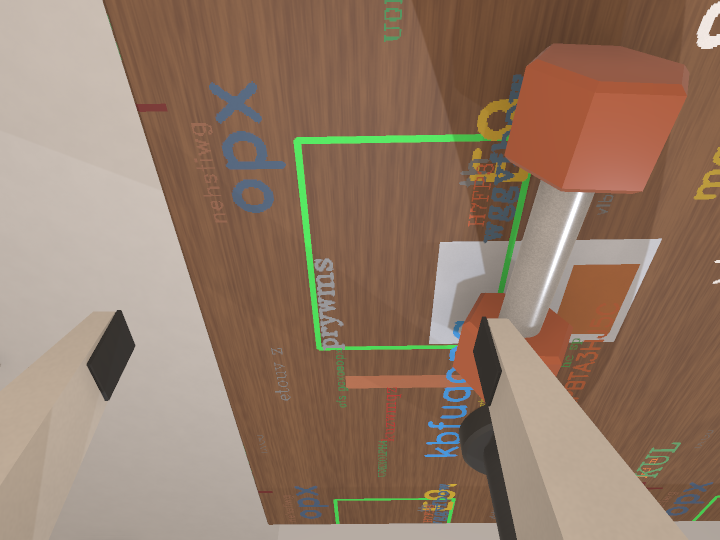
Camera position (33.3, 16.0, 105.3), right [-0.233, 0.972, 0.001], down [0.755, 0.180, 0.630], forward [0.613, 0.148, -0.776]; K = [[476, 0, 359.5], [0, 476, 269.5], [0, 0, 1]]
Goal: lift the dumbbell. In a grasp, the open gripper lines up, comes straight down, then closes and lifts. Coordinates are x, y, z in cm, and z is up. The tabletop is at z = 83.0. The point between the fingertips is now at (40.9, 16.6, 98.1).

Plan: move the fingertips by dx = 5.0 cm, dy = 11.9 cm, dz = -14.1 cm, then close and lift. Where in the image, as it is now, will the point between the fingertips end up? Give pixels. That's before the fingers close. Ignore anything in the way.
(527, 239)

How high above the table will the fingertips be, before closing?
1.1 cm

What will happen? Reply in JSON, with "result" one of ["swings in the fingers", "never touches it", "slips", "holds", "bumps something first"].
{"result": "holds"}

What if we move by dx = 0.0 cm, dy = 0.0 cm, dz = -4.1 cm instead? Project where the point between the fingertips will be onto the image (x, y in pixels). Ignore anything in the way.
(317, 225)

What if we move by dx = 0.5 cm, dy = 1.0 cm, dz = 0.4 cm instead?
(346, 366)

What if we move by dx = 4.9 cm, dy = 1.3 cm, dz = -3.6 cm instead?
(328, 356)

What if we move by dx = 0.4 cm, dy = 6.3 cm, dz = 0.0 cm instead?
(560, 385)

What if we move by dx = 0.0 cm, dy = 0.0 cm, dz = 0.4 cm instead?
(302, 346)

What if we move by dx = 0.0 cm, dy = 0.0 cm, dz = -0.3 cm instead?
(305, 320)

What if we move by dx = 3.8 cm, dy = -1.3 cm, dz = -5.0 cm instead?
(260, 292)

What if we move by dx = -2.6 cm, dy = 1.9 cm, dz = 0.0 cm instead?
(424, 252)
